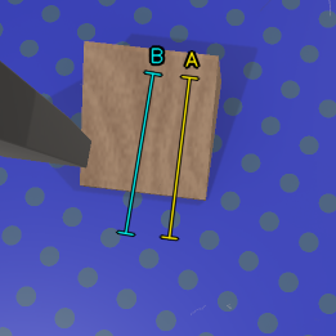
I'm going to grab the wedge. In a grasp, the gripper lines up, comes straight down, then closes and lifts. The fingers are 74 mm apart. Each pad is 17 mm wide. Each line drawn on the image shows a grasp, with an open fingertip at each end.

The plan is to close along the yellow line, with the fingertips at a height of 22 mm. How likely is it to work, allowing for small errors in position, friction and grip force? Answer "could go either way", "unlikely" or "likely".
unlikely
